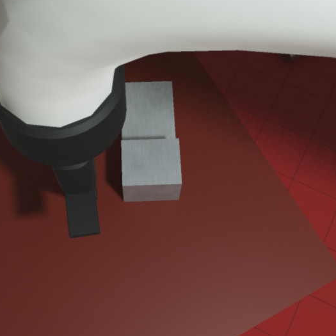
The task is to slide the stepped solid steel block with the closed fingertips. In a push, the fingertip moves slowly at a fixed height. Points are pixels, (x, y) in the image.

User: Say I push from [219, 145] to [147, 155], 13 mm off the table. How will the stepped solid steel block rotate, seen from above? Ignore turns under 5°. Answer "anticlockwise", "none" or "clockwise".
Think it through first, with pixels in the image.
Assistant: In the image, it goes mostly left.
The center of mass is at [149, 154].
The push's line passes through the center of mass.
Pushing left, through the center of mass, slides it with almost no turn.
Answer: none
